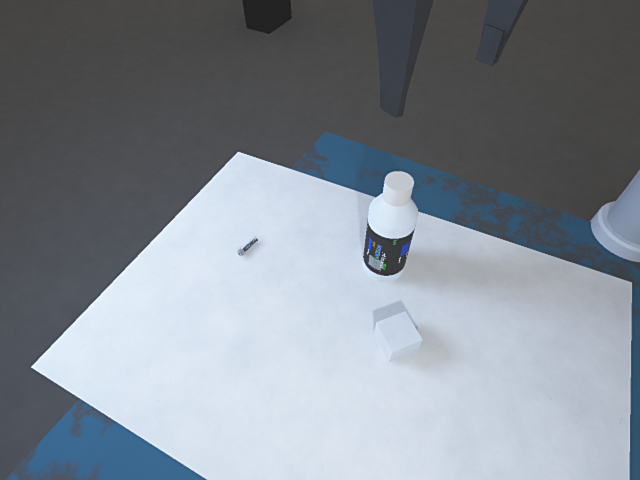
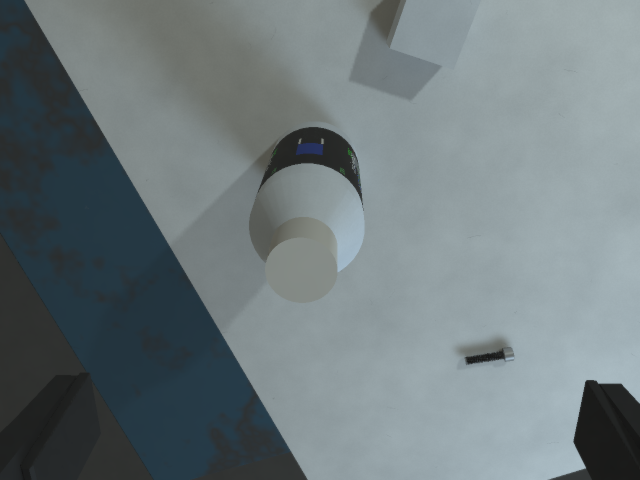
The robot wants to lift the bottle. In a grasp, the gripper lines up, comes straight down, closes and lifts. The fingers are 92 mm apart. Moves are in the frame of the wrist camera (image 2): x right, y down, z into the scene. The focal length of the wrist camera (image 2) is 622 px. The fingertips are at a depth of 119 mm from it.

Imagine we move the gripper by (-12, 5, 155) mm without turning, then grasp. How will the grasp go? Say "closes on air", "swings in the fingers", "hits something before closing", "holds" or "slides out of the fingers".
closes on air

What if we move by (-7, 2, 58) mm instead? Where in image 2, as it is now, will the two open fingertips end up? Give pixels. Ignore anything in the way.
(145, 356) and (469, 361)

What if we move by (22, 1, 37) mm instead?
(238, 366) and (606, 372)

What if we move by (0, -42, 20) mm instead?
(127, 194) and (541, 197)
